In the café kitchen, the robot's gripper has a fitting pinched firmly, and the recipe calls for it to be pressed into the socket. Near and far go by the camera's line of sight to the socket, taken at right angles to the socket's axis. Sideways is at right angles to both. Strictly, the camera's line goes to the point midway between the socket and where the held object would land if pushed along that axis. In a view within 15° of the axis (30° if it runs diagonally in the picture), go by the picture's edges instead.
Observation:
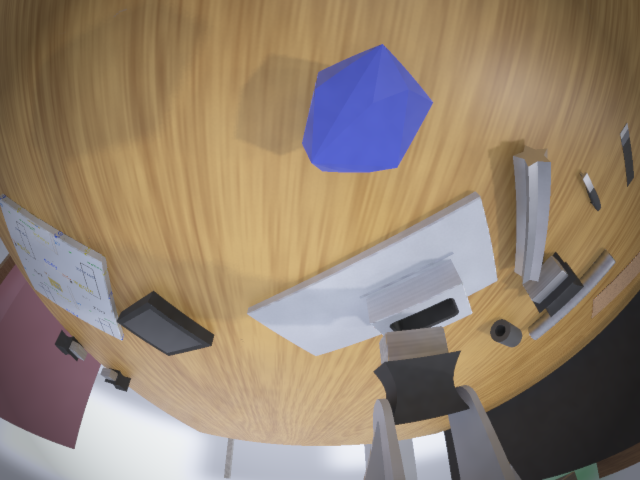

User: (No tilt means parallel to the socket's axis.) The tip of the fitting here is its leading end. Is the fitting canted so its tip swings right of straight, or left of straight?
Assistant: Right

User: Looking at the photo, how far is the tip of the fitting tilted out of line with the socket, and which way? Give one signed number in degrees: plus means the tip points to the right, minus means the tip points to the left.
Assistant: 5°

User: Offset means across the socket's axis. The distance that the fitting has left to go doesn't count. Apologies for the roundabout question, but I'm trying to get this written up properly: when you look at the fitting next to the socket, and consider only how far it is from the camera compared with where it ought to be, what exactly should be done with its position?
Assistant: Move it farther from the camera

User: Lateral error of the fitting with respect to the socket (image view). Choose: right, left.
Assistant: Left

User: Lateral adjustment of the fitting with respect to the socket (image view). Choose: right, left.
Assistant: Right

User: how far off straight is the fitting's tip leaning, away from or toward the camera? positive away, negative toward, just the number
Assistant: -12°

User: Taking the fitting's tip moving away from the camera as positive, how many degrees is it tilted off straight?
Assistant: -12°
